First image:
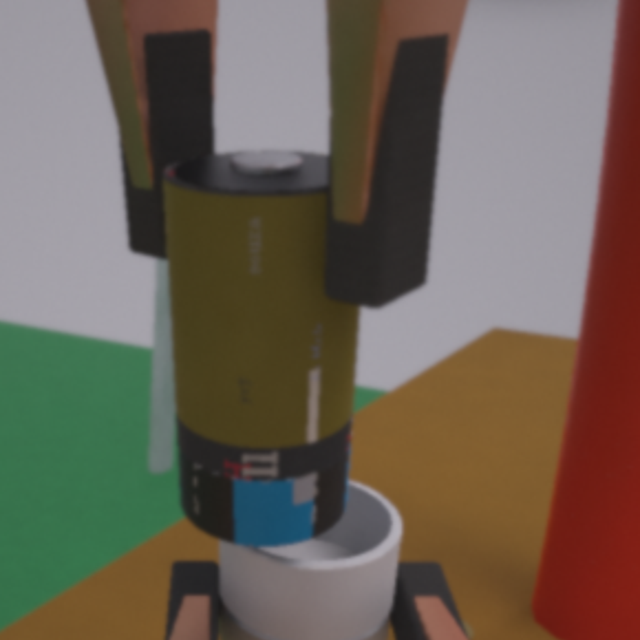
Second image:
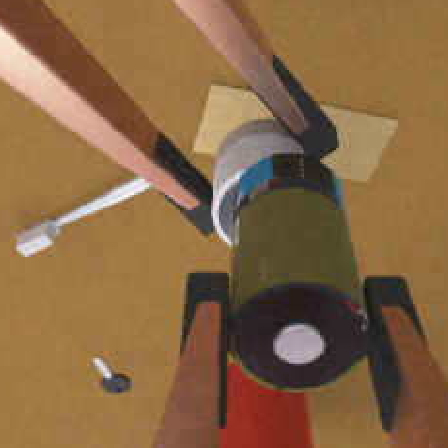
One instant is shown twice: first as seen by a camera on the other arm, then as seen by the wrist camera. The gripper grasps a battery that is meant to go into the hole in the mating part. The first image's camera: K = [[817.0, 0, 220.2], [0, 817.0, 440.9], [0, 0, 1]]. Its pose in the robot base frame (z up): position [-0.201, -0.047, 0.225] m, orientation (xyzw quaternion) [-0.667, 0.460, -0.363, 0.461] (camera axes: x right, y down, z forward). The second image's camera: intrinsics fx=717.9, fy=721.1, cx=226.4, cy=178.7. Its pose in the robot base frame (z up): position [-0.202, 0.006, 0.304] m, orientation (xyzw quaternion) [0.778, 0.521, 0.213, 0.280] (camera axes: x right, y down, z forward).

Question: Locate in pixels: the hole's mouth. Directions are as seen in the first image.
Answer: [310, 514]

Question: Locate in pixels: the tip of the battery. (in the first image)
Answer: [262, 498]

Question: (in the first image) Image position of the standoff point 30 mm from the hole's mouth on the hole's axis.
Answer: [322, 340]

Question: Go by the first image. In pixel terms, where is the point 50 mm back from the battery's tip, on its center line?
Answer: [266, 168]

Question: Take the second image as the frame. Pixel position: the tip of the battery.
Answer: [287, 199]

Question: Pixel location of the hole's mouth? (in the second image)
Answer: [270, 214]

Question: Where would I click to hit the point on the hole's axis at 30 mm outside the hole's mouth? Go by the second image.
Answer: [275, 295]

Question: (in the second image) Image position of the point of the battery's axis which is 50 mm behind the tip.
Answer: [298, 341]

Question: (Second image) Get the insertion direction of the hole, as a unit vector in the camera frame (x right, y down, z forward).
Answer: [0.01, -0.55, 0.84]

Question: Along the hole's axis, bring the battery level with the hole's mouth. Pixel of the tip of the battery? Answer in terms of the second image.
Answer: [286, 187]

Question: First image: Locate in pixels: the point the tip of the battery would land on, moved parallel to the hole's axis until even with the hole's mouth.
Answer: [261, 526]

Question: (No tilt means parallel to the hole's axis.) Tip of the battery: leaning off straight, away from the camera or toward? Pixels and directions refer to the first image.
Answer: Away

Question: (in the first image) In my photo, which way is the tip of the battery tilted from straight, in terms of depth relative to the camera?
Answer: Away from the camera

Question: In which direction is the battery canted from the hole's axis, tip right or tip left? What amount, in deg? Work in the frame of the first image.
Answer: right, 1.2 degrees

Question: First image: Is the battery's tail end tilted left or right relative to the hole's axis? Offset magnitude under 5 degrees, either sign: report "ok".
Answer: ok

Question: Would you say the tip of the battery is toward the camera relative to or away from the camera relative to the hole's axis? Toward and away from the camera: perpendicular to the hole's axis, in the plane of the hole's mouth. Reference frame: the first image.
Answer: toward

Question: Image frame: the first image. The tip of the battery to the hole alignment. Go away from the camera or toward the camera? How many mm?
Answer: away, 5 mm

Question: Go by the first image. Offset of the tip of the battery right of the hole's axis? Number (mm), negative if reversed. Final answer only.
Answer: -8
